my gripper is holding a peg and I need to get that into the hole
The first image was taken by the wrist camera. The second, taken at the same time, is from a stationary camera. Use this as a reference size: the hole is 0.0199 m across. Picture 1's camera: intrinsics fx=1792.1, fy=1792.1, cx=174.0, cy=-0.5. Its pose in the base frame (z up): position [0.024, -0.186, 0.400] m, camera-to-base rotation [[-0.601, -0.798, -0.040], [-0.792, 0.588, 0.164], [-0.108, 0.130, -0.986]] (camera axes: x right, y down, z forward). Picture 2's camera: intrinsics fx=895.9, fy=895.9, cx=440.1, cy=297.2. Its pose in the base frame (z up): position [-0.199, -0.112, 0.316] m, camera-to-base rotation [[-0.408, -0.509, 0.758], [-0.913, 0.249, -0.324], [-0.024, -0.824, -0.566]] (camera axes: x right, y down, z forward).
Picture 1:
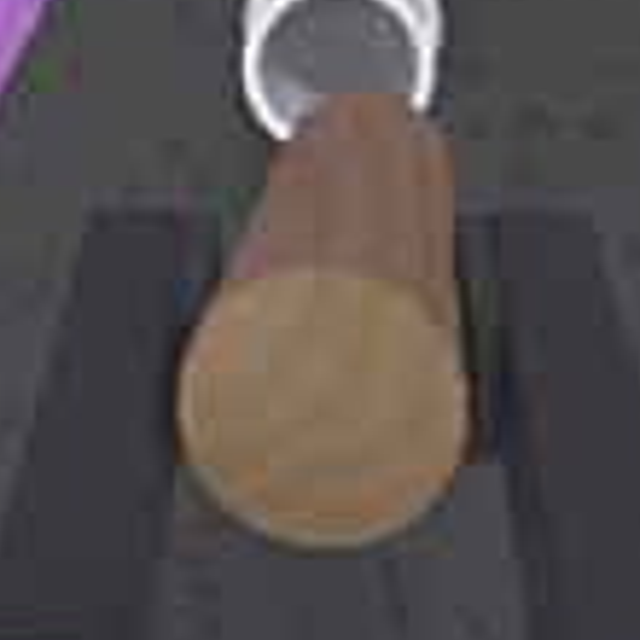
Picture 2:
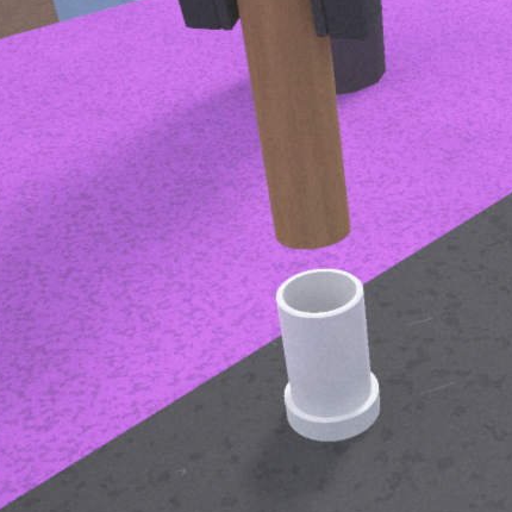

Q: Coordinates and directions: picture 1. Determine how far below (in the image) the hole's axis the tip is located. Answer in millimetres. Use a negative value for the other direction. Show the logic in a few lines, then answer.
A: Tip at (365, 171), hole at (338, 67)
Gap along the axis ≈ 23.3 mm
Pushed straight in, it lands at (365, 128)
Its miss has a component of 60.6 px down in the image
Scale that way ≈ 8.0 px/mm
Offset = 60.6 / 8.0 = 7.6 mm
=> 7.6

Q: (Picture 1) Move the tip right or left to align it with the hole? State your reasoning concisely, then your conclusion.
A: Tip at (365, 171), hole at (338, 67)
Gap along the axis ≈ 23.3 mm
Pushed straight in, it lands at (365, 128)
Its miss has a component of 28.7 px right
Scale that way ≈ 8.16 px/mm
Offset = 28.7 / 8.16 = 3.5 mm
=> Left

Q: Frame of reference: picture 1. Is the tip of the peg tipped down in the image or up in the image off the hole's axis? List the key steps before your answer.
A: Tip at (365, 171)
50 mm back along its center line: (344, 282)
If it were straight, that would be at (363, 306)
The difference has a component of 23.4 px up in the image
At about 11.69 px/mm, that's 23.4 / 11.69 = 2.0 mm
Its tail end leans asin(2.0 / 50) = 2° that way, so its tip points down in the image
=> Down

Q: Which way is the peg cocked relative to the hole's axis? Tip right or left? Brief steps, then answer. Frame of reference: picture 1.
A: Tip at (365, 171)
50 mm back along its center line: (344, 282)
If it were straight, that would be at (363, 306)
The difference has a component of 19.4 px left
At about 12.12 px/mm, that's 19.4 / 12.12 = 1.6 mm
Its tail end leans asin(1.6 / 50) = 2° that way, so its tip points right
=> Right

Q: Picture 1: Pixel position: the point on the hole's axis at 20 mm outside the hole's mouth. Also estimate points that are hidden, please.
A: (334, 97)

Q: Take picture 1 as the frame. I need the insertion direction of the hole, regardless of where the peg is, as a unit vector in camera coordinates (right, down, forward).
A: [0.11, -0.13, 0.99]

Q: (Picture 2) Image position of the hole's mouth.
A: (319, 291)

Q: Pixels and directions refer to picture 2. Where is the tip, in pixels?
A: (313, 231)

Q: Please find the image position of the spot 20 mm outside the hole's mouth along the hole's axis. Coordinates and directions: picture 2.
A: (311, 226)

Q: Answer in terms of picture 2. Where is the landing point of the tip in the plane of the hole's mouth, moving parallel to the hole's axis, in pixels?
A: (322, 308)

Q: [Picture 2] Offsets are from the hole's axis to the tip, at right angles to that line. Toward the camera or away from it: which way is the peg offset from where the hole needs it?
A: Toward

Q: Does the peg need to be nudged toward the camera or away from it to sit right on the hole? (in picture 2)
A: Away from it
